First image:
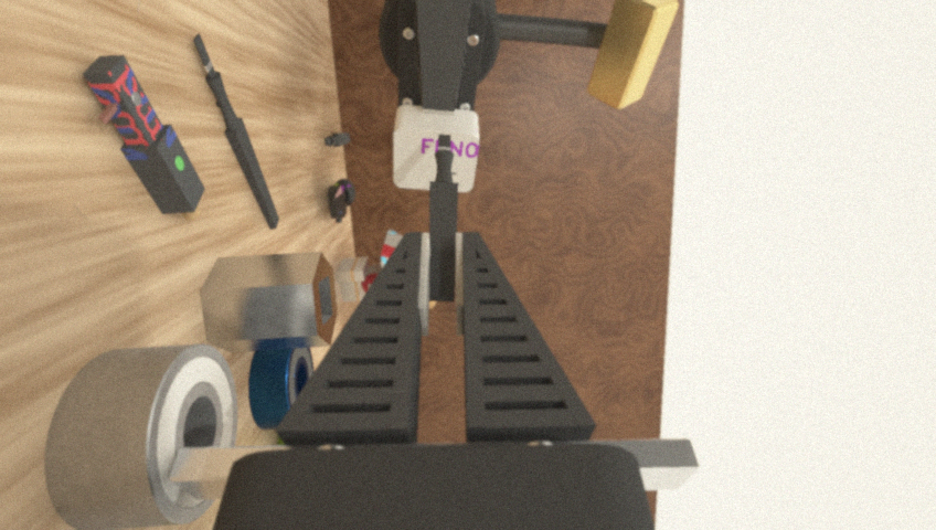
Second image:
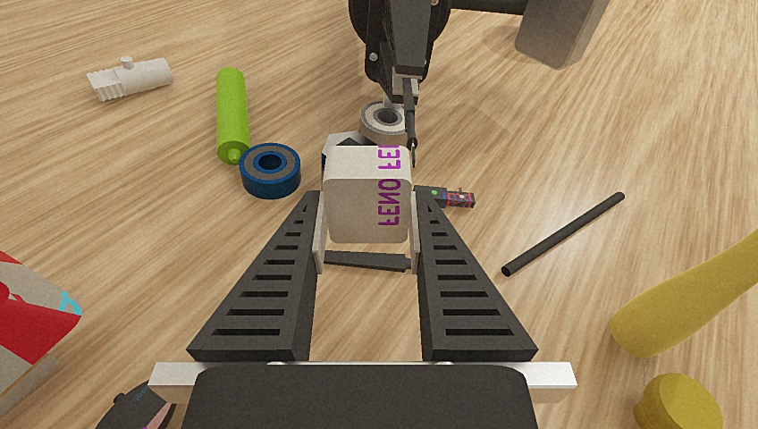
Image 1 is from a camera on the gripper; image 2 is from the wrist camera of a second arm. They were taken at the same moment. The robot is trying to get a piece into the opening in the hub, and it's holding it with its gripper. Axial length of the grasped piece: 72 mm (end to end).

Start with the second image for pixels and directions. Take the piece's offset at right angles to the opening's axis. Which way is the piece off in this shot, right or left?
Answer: It's off to the right.

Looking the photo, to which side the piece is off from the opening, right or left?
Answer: Right

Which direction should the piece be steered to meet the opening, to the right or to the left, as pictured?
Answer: It should be steered to the left.

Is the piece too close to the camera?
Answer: No.
